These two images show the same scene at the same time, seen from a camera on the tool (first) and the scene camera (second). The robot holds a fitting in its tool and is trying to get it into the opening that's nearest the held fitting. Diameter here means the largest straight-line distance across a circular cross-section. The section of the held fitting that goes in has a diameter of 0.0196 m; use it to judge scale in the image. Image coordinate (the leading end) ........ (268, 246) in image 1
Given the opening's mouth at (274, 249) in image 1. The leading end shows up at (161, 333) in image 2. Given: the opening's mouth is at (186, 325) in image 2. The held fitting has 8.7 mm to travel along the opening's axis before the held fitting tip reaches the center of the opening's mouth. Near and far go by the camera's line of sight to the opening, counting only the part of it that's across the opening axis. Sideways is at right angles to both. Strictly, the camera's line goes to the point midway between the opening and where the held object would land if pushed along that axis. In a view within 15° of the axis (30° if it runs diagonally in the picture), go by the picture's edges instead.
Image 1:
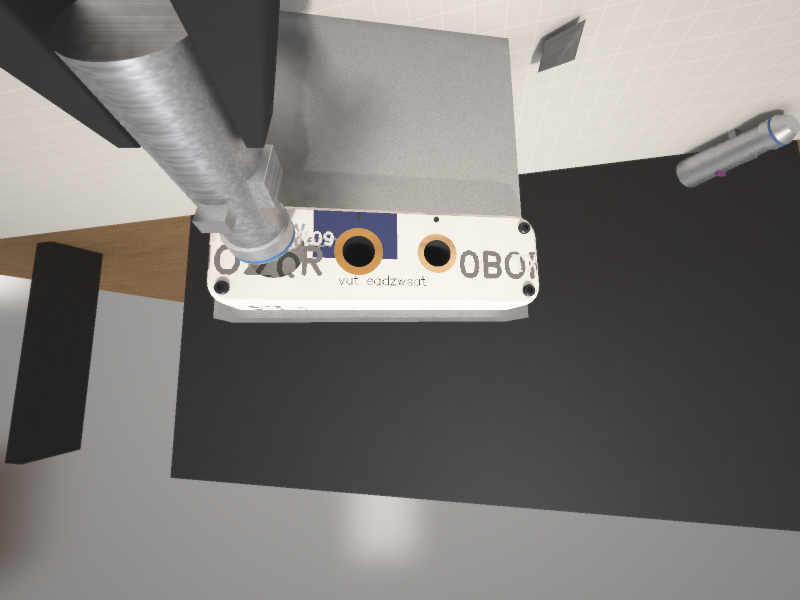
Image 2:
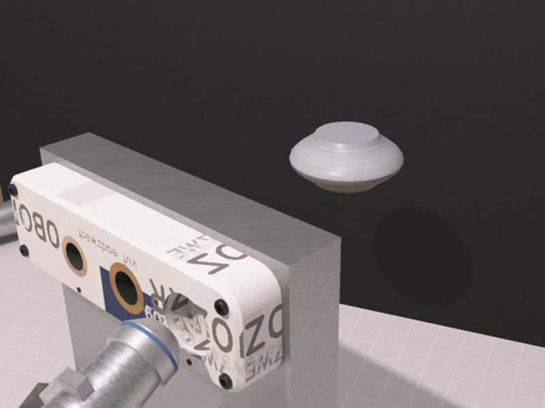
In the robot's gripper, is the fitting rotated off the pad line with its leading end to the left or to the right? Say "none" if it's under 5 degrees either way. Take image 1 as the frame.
none
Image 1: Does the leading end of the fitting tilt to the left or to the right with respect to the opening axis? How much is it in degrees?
8 degrees right
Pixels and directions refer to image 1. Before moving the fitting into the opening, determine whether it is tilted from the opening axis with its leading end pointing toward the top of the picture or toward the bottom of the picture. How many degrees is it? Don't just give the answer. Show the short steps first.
Leading end at (268, 246)
50 mm back along its center line: (168, 83)
If it were straight, that would be at (194, 155)
The difference has a component of 79.9 px toward the top of the picture
At about 5.3 px/mm, that's 79.9 / 5.3 = 15.1 mm
Its tail end leans asin(15.1 / 50) = 18° that way, so its leading end points toward the bottom of the picture
Final answer: 18 degrees down
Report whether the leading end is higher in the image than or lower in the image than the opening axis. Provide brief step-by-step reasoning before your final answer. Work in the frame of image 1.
Leading end at (268, 246), opening at (274, 249)
Gap along the axis ≈ 8.7 mm
Pushed straight in, it lands at (274, 254)
Its miss has a component of 4.9 px toward the bottom of the picture
Scale that way ≈ 2.86 px/mm
Offset = 4.9 / 2.86 = 1.7 mm
Final answer: Lower
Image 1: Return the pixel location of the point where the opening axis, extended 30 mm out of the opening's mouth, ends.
(247, 214)
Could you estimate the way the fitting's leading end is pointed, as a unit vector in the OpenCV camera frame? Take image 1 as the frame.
[0.00, 0.44, 0.90]
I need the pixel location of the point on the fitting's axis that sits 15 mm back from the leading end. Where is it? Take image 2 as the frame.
(124, 374)
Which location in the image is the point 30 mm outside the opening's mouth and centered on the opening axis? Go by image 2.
(96, 375)
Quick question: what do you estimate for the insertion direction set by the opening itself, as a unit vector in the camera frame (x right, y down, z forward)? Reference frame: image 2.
[0.70, -0.33, 0.64]
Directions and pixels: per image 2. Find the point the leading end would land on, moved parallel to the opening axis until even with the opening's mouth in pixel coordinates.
(186, 320)
